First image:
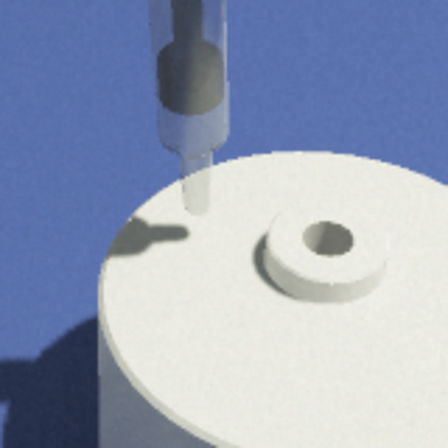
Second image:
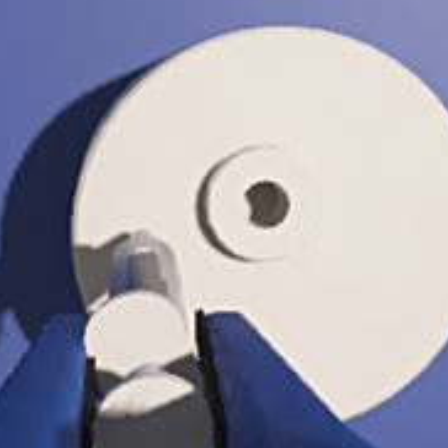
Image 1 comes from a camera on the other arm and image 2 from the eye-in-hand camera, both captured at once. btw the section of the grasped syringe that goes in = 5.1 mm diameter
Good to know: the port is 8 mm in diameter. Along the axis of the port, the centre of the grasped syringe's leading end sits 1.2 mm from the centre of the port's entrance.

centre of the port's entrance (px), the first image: (328, 238)
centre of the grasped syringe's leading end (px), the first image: (197, 205)
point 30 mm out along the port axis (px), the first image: (354, 74)
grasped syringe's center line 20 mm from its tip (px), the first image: (192, 108)
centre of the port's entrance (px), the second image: (265, 205)
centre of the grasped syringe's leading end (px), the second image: (142, 241)
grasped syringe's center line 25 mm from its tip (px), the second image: (144, 287)
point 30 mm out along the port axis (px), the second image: (295, 228)
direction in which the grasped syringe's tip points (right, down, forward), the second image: [0.00, -0.30, 0.95]
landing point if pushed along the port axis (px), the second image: (141, 240)
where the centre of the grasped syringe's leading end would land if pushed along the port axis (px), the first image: (196, 211)
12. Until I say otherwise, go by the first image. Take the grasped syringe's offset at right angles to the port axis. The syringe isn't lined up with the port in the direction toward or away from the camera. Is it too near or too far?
Too far
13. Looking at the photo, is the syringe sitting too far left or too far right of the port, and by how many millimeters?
Too far left, 20 mm
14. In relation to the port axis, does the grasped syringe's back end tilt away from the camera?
no
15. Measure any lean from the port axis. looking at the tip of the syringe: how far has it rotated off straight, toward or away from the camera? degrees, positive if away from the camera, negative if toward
+6.0°
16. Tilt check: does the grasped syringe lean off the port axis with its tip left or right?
right
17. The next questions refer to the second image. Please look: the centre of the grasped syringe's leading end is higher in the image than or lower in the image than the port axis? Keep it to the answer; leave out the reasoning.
lower
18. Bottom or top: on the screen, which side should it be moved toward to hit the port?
top
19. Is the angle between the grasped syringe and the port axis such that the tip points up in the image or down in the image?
up
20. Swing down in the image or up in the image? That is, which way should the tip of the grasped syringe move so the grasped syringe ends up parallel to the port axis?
down
